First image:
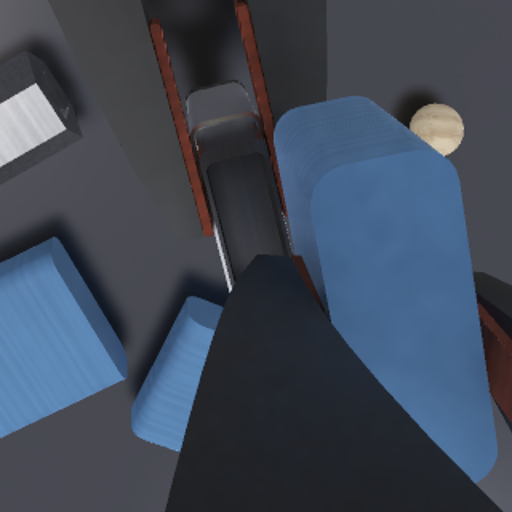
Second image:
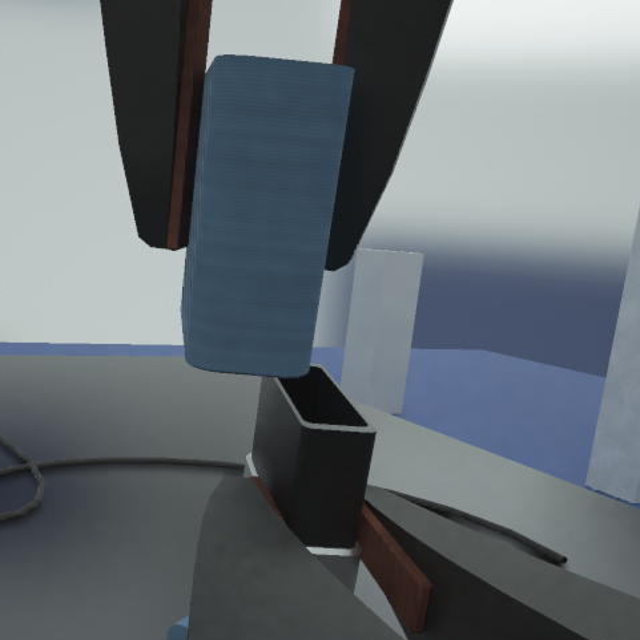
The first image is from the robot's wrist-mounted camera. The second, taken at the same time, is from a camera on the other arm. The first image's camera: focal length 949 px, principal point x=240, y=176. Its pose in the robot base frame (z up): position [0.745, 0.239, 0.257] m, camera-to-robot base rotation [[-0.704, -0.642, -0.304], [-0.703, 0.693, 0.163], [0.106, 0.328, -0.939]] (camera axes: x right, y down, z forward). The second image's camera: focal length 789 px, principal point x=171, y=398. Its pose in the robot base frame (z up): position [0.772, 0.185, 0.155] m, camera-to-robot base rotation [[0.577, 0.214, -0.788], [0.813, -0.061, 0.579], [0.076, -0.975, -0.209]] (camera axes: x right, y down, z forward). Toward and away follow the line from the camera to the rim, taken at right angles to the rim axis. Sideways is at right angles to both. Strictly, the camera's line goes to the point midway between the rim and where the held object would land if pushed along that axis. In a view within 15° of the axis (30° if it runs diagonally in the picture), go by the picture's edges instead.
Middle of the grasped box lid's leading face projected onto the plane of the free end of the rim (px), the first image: x=337, y=219
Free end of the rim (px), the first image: x=257, y=250
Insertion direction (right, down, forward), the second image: [-0.09, 0.95, 0.31]
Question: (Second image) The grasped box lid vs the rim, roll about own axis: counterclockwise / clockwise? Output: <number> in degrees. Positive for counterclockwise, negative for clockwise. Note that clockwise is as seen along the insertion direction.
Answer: -2
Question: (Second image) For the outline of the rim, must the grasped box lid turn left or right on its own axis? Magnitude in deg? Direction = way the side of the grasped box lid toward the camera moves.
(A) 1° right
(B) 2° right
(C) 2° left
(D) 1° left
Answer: B
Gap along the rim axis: 7.3 mm
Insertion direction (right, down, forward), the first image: [-0.07, -0.24, 0.97]
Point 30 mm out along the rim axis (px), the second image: x=346, y=174
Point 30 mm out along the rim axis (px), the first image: x=281, y=334
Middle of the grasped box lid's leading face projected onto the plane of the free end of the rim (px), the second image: x=229, y=388
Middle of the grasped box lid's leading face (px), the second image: x=236, y=337
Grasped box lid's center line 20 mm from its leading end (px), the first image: x=378, y=286
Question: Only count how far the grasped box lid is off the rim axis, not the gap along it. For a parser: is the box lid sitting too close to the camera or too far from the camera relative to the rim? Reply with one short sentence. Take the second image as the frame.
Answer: It is too close to the camera.
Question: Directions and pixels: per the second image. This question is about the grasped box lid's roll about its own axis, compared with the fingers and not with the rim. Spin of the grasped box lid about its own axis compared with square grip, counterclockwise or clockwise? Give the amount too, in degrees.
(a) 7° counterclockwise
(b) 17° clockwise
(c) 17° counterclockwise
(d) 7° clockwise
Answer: c
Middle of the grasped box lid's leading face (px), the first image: x=347, y=234
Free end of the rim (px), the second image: x=313, y=391
